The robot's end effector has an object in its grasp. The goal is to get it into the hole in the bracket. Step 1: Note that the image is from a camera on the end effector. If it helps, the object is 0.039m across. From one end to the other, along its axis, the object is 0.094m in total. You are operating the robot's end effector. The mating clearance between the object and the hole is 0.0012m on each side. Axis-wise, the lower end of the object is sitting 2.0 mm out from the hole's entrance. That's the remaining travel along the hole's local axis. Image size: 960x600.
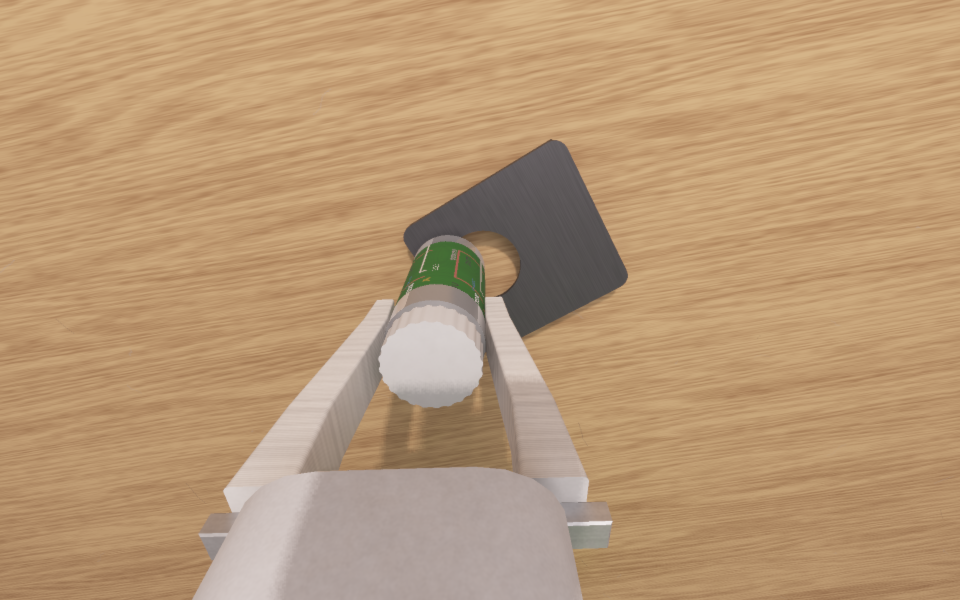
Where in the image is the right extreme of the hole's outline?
(520, 269)
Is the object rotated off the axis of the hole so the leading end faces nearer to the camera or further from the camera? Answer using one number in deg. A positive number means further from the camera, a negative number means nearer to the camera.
-0.3
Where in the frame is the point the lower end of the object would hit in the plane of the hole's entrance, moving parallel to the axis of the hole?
(449, 266)
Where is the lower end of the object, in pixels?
(449, 268)
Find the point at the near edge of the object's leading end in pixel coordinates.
(450, 237)
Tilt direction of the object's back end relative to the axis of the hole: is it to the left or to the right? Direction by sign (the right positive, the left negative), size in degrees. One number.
-0.9
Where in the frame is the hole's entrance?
(483, 266)
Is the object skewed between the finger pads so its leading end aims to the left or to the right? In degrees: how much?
0.9° right
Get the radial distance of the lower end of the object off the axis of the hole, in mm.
19
